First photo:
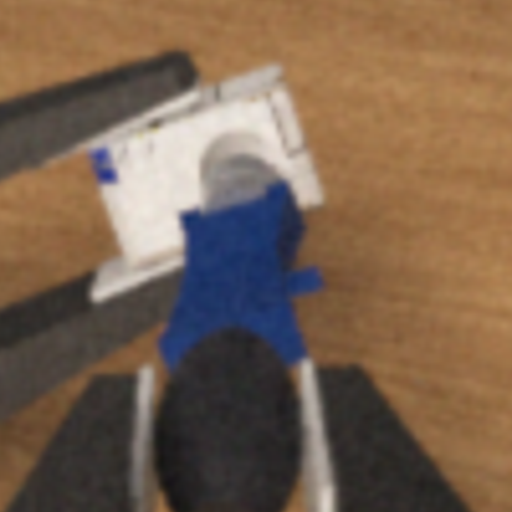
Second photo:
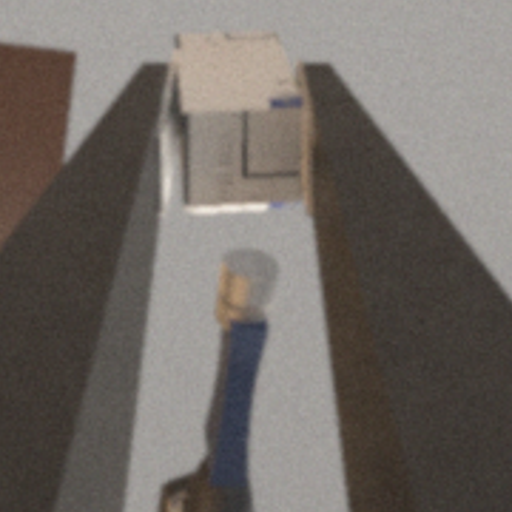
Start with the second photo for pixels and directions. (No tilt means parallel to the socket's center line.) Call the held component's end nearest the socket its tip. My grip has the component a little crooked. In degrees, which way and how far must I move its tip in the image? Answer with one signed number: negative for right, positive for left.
7°

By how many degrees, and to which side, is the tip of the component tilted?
7° to the right

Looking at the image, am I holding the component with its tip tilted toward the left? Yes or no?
No

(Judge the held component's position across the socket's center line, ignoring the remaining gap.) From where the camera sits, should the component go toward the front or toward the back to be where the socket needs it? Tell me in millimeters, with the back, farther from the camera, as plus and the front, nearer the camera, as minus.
-1.8 mm

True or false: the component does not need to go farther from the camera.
True

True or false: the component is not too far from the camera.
False

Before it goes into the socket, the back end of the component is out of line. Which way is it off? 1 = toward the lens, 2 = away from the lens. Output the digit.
1

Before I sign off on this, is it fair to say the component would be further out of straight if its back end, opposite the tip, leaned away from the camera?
No

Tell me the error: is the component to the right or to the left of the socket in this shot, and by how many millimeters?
To the right, 4.0 millimeters

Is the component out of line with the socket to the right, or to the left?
right

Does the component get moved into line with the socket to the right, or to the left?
left
